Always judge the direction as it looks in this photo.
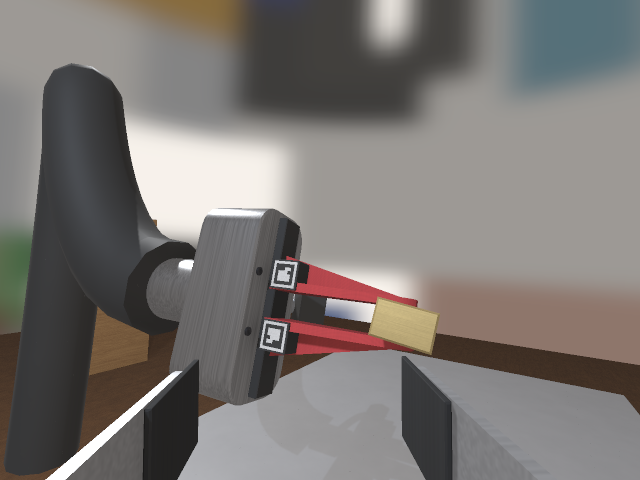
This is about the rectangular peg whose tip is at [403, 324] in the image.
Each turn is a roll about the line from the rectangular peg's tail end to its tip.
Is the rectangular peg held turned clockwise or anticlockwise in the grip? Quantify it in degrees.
clockwise, 8 degrees

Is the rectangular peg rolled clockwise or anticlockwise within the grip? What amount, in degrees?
clockwise, 8 degrees
